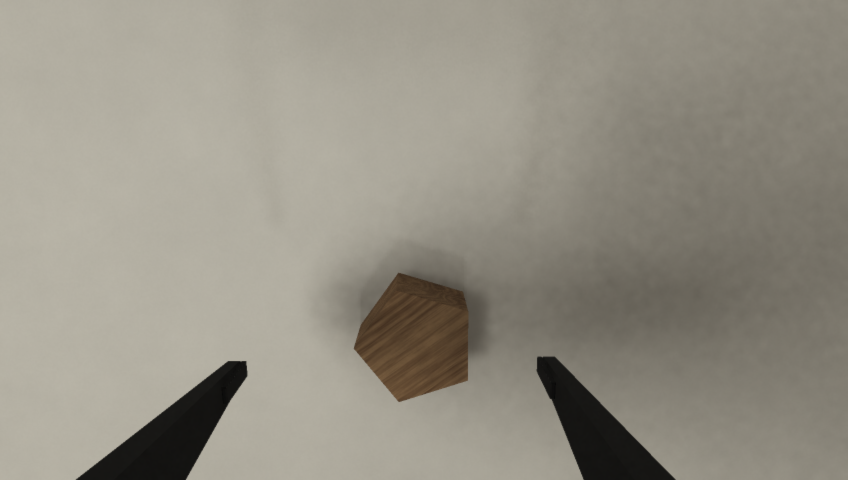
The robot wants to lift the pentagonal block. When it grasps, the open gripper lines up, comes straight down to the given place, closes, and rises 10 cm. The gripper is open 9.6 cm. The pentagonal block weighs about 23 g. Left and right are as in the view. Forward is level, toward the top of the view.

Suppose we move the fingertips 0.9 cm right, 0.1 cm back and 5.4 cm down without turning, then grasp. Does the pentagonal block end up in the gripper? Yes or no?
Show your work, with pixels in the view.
Open fingertips: [309, 312] and [528, 309]
Their height above the table: 0.6 cm
Way in: clear.
The fingers overlap it by 1.9 cm from their tips.
Width at the pads: 4.1 cm
Once gripped, the pads press on it about 20° from head-on.
Weight: about 23 g
Center of mass: [417, 335], 0.9 cm horizontally from the middle of where it's gripped
The pads can hold that.
Answer: Yes

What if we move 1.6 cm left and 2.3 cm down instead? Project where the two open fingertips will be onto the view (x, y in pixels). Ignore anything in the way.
[226, 339] and [480, 335]

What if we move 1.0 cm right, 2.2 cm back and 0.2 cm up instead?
[279, 431] and [564, 427]
